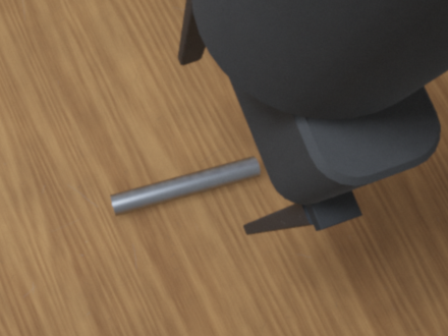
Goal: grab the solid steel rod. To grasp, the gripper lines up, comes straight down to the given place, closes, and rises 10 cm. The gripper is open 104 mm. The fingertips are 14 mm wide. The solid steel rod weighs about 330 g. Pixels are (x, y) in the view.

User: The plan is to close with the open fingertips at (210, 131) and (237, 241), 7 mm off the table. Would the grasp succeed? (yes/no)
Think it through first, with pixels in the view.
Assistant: Way in: clear.
The fingers overlap it by 13 mm from their tips.
Width at the pads: 19 mm
Once gripped, the pads press on it head-on.
Weight: about 330 g
Center of mass: (184, 185), 35 mm horizontally from the middle of where it's gripped
The pads can hold that.
Answer: yes
